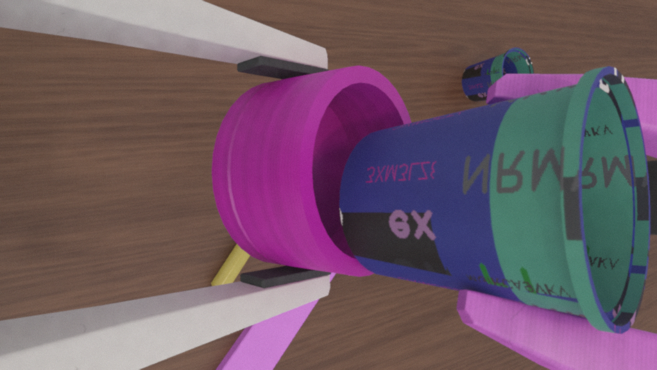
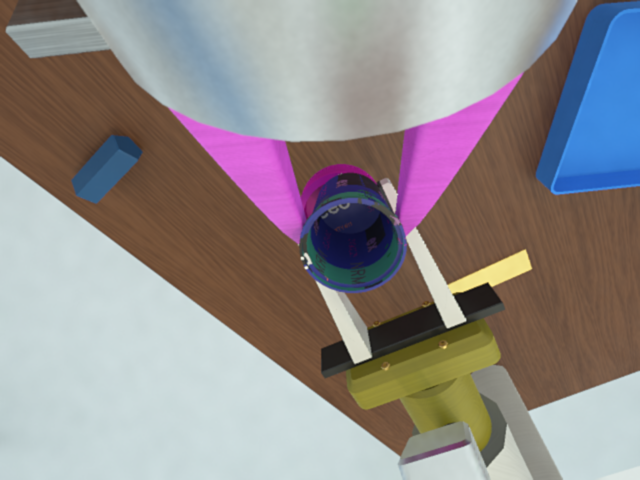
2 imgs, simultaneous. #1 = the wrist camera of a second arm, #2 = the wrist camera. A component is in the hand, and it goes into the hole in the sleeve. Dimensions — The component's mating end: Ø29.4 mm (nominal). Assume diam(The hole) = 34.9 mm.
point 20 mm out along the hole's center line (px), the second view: [341, 232]
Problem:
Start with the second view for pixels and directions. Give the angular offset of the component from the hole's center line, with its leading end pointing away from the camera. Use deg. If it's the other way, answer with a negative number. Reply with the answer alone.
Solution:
-6
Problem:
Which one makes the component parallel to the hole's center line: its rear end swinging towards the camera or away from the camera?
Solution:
towards
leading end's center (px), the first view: [388, 202]
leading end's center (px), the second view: [349, 204]
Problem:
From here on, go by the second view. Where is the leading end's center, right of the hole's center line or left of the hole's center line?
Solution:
right
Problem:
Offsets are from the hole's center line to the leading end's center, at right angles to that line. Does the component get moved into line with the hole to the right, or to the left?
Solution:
left
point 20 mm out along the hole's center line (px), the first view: [466, 169]
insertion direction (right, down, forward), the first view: [-0.78, 0.00, 0.63]
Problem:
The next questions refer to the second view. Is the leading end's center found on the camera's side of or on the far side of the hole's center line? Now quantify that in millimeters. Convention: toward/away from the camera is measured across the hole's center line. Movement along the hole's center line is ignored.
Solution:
6.5 mm to the camera's side
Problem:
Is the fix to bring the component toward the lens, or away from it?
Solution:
Away from the lens, 6.5 mm.
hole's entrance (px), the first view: [369, 171]
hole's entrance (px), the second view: [341, 218]
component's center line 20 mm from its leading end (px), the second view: [351, 223]
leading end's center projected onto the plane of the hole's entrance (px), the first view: [381, 202]
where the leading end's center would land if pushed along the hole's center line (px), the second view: [349, 203]
